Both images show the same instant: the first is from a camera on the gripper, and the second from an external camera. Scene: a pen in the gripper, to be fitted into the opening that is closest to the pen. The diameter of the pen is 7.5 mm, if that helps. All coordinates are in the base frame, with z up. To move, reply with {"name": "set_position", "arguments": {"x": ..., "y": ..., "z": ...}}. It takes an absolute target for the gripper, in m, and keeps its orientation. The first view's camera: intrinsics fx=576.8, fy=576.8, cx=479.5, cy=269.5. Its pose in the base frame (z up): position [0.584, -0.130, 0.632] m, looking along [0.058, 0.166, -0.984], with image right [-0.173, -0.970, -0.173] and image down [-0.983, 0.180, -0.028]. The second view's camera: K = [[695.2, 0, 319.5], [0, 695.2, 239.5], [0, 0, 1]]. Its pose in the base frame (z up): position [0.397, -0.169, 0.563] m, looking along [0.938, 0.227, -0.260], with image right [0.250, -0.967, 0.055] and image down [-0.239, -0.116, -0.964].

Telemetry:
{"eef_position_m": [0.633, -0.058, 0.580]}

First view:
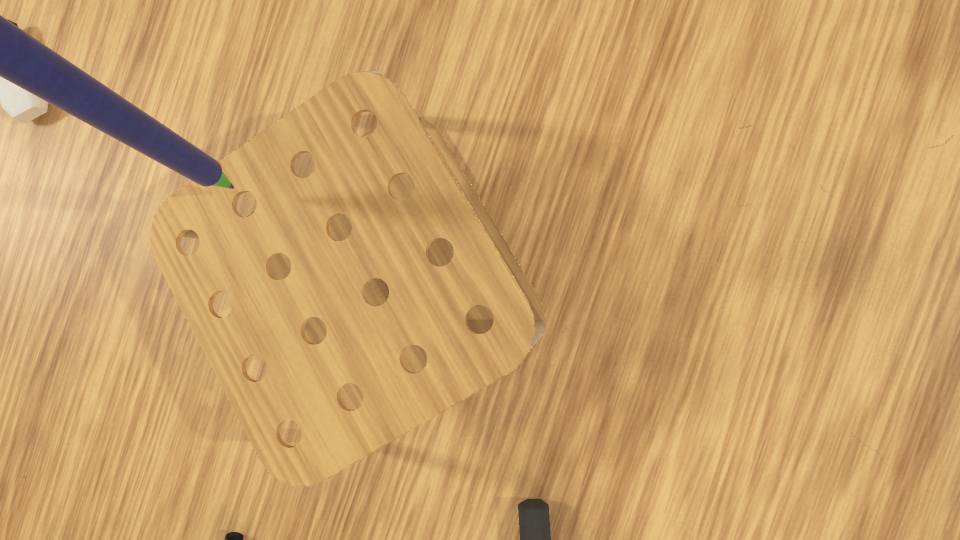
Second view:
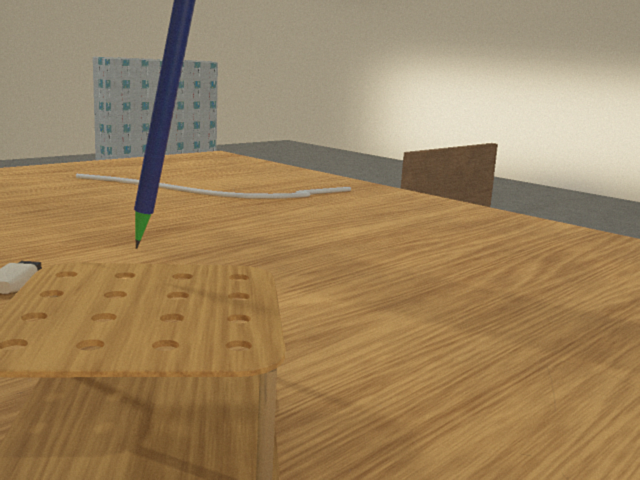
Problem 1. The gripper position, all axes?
[0.633, -0.058, 0.580]
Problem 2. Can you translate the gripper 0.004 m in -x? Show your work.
Now at [0.633, -0.058, 0.580]
Move by [-0.004, 0.000, 0.000]
x: 0.633 - 0.004 = 0.629
y: -0.058 + 0.000 = -0.058
z: 0.580 + 0.000 = 0.580
So: {"name": "set_position", "arguments": {"x": 0.629, "y": -0.058, "z": 0.580}}
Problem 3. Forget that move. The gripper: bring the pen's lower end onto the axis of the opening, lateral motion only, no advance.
{"name": "set_position", "arguments": {"x": 0.630, "y": -0.054, "z": 0.580}}
